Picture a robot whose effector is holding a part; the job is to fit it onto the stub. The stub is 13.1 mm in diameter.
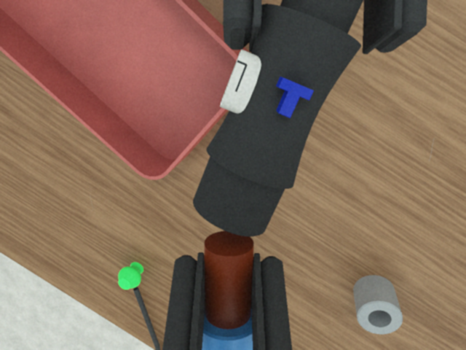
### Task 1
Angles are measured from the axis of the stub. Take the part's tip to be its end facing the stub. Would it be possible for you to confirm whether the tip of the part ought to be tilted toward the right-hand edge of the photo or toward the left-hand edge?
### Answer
It ought to be tilted toward the right-hand edge.
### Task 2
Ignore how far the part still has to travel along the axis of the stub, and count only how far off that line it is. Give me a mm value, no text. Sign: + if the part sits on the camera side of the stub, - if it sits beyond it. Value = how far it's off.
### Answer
-4
